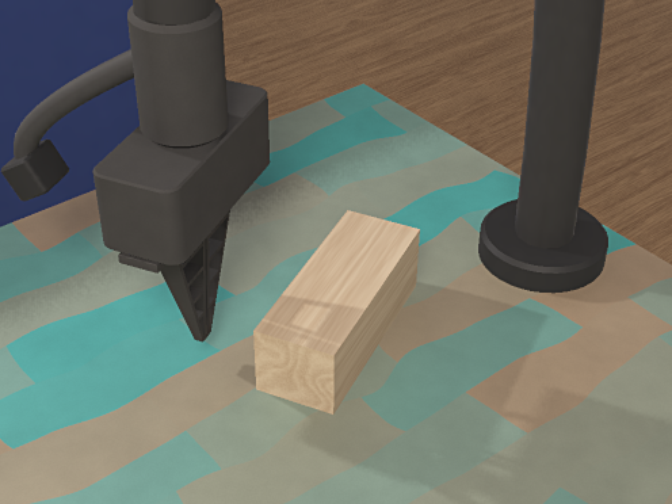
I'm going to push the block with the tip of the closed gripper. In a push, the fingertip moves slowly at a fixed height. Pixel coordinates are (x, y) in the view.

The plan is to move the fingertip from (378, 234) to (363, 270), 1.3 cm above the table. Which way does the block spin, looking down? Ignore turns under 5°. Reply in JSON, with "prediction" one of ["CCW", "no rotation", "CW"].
{"prediction": "no rotation"}
